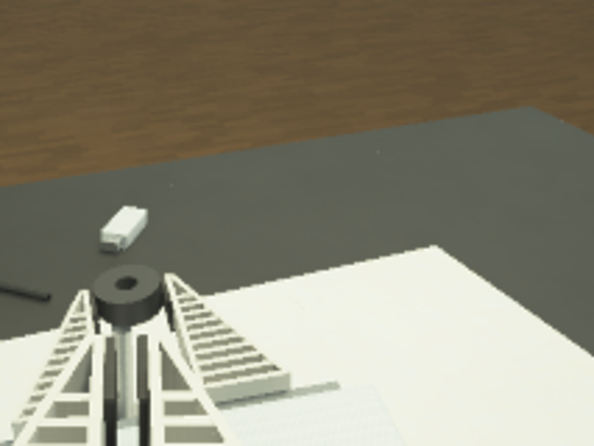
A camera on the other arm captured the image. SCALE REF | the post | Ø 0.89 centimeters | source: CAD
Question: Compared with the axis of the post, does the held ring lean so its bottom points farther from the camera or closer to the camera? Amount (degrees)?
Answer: farther, 3°

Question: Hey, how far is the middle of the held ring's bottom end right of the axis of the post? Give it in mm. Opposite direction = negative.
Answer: 3.7

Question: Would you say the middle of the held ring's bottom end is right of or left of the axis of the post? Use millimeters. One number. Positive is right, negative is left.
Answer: 3.7
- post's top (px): (121, 328)
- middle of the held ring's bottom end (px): (130, 307)
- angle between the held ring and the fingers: 90°
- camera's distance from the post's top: 33.8 cm
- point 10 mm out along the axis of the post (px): (121, 307)
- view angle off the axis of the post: 56°
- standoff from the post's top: 10.0 mm
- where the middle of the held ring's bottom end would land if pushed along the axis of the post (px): (130, 327)
